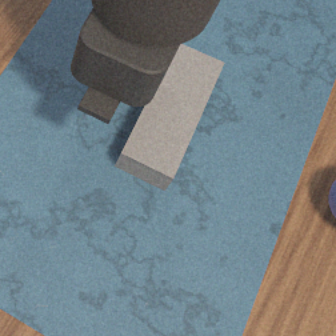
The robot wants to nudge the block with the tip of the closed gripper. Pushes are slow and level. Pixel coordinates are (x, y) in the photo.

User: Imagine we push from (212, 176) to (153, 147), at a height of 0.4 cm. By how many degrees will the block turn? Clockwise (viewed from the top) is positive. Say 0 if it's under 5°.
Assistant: 26
